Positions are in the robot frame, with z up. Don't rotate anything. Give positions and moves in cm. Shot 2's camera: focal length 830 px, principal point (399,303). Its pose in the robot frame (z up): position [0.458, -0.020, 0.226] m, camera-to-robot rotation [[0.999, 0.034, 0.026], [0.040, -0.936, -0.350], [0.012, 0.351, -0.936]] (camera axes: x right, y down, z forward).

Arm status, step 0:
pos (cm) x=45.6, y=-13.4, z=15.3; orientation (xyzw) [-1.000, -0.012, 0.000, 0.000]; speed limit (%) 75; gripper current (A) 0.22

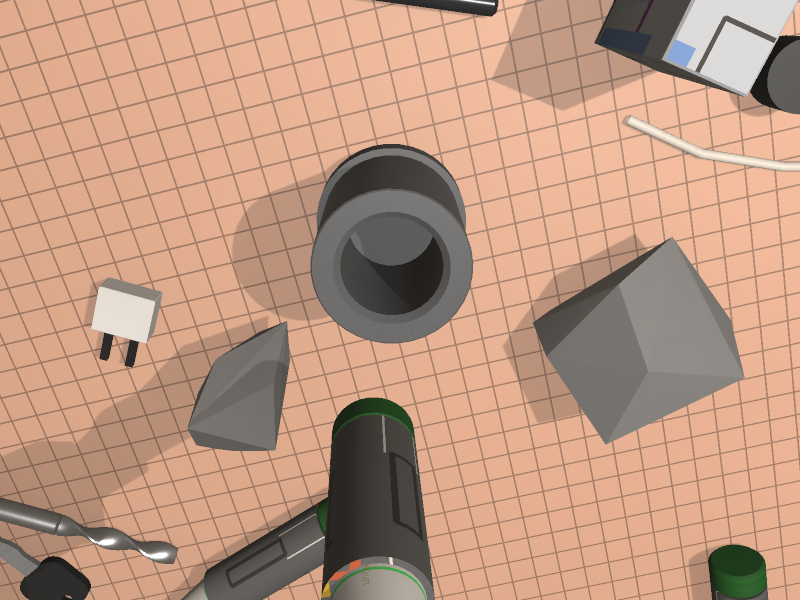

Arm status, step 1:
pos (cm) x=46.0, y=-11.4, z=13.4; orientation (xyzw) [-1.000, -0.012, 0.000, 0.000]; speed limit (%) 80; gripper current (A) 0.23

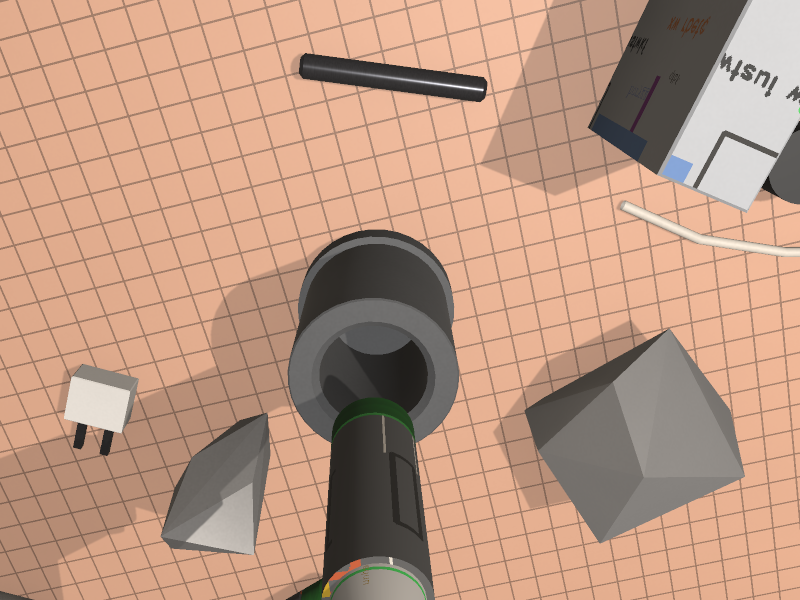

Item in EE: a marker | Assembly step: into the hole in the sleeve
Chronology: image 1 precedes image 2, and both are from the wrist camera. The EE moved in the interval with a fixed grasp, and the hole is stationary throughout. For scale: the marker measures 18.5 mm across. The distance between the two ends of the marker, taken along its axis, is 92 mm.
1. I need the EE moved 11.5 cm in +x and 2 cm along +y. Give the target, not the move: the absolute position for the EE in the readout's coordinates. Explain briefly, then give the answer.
Now at x=46.0, y=-11.4, z=13.4
Move by x=11.5, y=2.0, z=0.0
x: 46.0 + 11.5 = 57.5
y: -11.4 + 2.0 = -9.4
z: 13.4 + 0.0 = 13.4
Answer: x=57.5, y=-9.4, z=13.4
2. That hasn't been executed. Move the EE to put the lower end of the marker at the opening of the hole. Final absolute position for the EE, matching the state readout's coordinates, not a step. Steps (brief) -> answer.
Now at x=46.0, y=-11.4, z=13.4
Move by x=0.0, y=0.9, z=-1.0
x: 46.0 + 0.0 = 46.0
y: -11.4 + 0.9 = -10.5
z: 13.4 - 1.0 = 12.4
Answer: x=46.0, y=-10.5, z=12.4
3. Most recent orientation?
[-1.000, -0.012, 0.000, 0.000]
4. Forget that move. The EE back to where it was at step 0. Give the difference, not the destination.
x=-0.4, y=-2.0, z=1.9
